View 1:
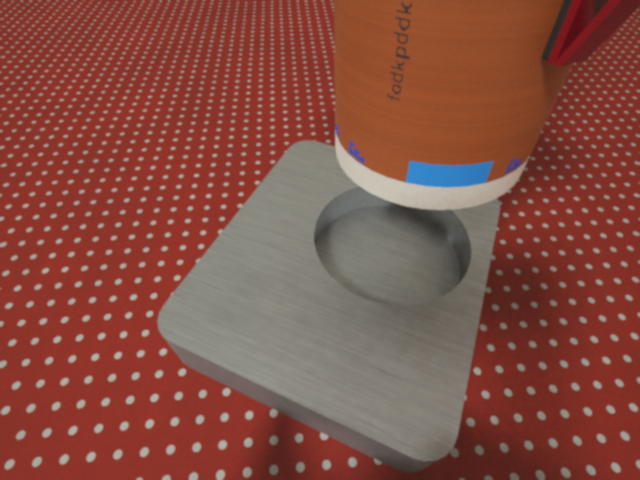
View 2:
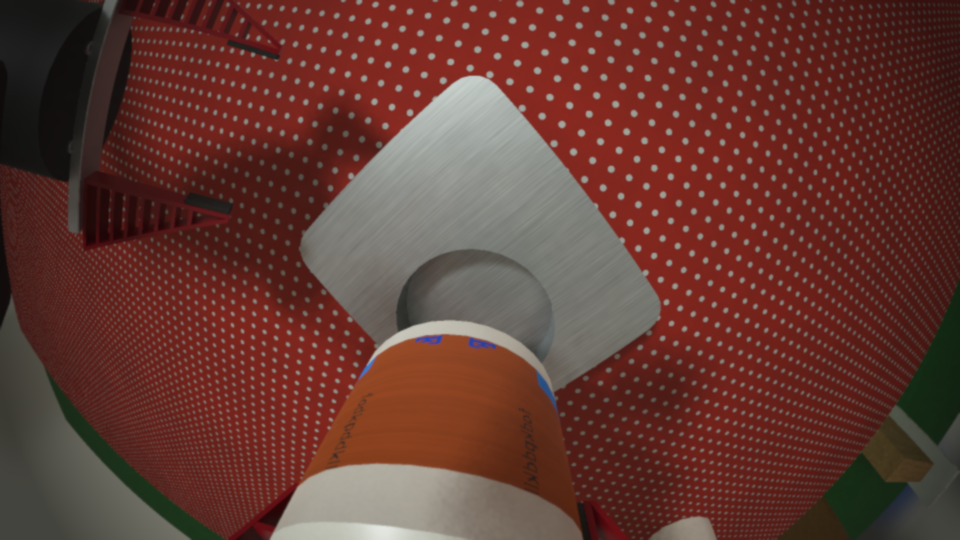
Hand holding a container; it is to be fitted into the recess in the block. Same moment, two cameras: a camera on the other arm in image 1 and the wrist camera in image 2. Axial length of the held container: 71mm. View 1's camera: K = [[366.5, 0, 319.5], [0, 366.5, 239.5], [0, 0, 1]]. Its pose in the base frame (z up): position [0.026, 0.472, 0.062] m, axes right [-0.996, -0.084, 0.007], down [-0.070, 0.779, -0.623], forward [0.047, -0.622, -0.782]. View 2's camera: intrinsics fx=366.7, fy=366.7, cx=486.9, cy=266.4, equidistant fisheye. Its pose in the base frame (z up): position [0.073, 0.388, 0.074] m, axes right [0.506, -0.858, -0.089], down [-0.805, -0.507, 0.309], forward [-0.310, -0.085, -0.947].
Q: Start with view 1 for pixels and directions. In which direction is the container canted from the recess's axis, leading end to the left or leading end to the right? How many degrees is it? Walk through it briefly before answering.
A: Leading end at (424, 151)
30 mm back along its center line: (442, 65)
If it were straight, that would be at (448, 67)
The difference has a component of 6.5 px to the left
At about 3.55 px/mm, that's 6.5 / 3.55 = 1.8 mm
Its tail end leans asin(1.8 / 30) = 3° that way, so its leading end points to the right
Answer: right, 3 degrees
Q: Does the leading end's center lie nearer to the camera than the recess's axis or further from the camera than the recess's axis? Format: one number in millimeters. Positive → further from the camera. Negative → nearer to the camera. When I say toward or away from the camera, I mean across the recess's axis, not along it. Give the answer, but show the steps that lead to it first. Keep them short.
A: View 1: leading end at (424, 151), recess at (391, 236)
View 2: leading end at (456, 403), recess at (473, 327)
Let g be the gap along the axis, d the offset away from view 1's camera, and s the offset to the right in view 1
s ≈ 4.0 mm
In view 1 it looks 31.7 mm out along the axis: 0.65 g + 0.76 d - 0.01 s = 31.7
In view 2 it looks 1.1 mm across the axis (right is positive): 0.86 d - 0.5 s = 1.1
Solving: g = 44.6 mm, d = 3.6 mm
Answer: 3.6
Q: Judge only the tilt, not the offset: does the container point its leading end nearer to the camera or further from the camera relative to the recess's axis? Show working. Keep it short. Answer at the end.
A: Leading end at (424, 151)
30 mm back along its center line: (442, 65)
If it were straight, that would be at (448, 67)
The difference has a component of 1.3 px further from the camera
At about 1.64 px/mm, that's 1.3 / 1.64 = 0.8 mm
Its tail end leans asin(0.8 / 30) = 2° that way, so its leading end points nearer to the camera
Answer: nearer
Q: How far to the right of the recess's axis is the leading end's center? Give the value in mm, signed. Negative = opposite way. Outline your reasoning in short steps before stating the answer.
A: Leading end at (424, 151), recess at (391, 236)
Gap along the axis ≈ 44.6 mm
Pushed straight in, it lands at (401, 232)
Its miss has a component of 9.1 px to the right
Scale that way ≈ 2.29 px/mm
Offset = 9.1 / 2.29 = 4.0 mm
Answer: 4.0
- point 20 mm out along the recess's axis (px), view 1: (399, 204)
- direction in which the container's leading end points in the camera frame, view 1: [0.04, 0.66, 0.75]
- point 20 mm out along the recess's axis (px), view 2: (467, 351)
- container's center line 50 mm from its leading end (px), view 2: (436, 533)
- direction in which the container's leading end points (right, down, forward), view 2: [0.03, -0.29, 0.96]
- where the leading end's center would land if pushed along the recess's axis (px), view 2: (473, 338)
